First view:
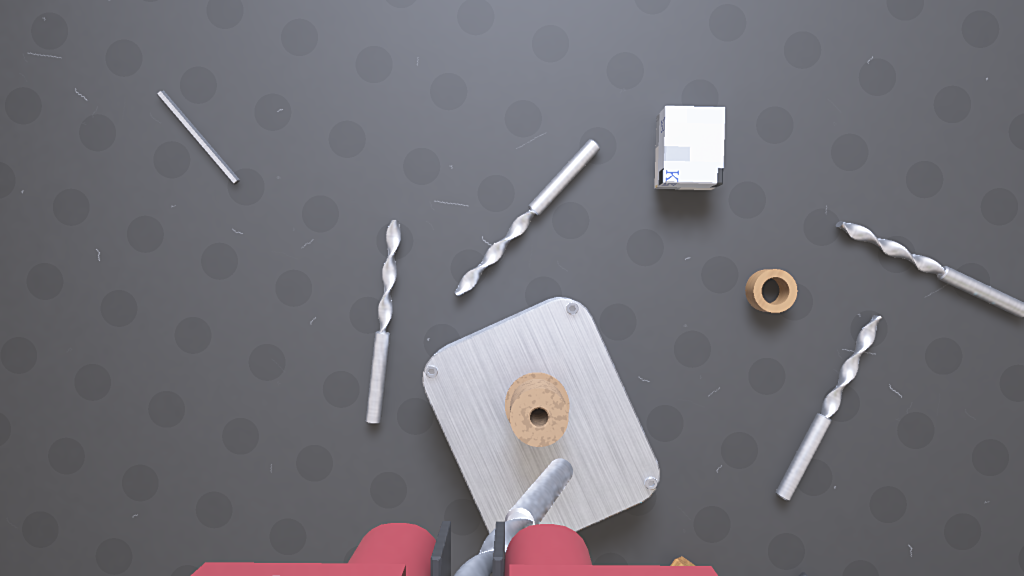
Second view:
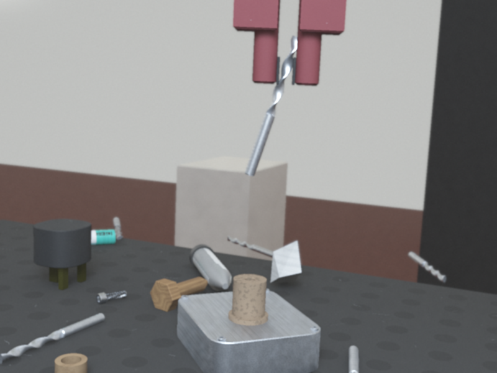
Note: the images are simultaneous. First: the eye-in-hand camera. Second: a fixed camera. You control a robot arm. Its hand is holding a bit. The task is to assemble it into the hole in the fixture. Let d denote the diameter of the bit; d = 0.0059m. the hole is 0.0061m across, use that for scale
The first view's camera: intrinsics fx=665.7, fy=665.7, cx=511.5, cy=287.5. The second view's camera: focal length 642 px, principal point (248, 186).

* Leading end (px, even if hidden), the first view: (561, 470)
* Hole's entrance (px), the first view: (539, 417)
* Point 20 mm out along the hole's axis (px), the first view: (541, 431)
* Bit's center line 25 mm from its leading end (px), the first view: (534, 504)
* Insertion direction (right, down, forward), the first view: [0.01, -0.01, 1.00]
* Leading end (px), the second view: (249, 174)
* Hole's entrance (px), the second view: (250, 279)
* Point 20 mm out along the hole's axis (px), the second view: (251, 245)
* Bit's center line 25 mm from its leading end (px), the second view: (263, 133)
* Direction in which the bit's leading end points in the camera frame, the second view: [-0.33, 0.93, 0.15]
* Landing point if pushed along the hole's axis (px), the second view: (244, 278)
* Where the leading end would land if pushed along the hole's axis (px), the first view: (548, 417)
